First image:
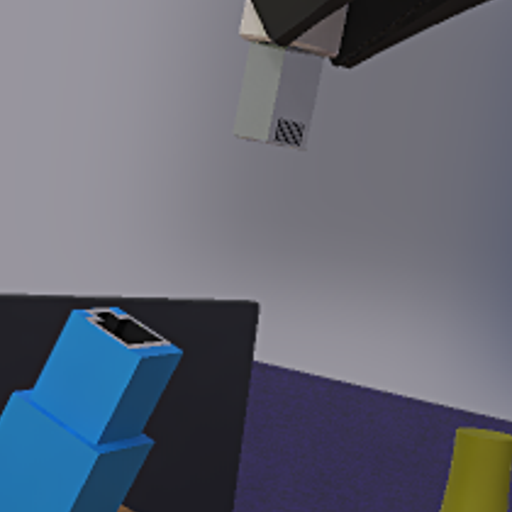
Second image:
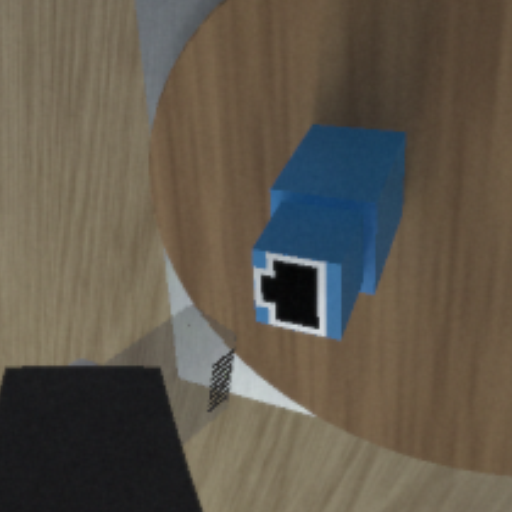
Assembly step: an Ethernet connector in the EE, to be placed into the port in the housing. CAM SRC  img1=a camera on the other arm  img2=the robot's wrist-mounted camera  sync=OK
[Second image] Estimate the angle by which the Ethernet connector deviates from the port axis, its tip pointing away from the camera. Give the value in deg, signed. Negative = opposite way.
-6
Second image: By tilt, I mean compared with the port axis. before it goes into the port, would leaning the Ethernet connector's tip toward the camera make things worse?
yes
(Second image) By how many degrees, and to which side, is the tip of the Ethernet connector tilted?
18° to the right
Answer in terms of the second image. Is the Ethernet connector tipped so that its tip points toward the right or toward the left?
Its tip points toward the right.
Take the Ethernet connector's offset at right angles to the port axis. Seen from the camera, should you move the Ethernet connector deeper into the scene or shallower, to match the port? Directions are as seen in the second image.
Deeper
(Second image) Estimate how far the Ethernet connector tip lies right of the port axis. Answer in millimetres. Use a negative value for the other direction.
-6
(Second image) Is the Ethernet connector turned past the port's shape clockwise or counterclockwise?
clockwise
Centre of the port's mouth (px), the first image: (129, 331)
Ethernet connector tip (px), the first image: (269, 143)
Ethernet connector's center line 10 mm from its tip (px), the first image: (281, 80)
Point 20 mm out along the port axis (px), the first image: (186, 219)
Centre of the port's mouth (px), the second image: (296, 294)
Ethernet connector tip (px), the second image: (210, 354)
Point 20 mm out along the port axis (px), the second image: (255, 378)
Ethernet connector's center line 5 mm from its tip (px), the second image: (181, 377)
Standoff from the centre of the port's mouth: 34 mm
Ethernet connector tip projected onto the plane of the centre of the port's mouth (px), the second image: (293, 210)
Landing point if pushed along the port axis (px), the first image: (173, 327)
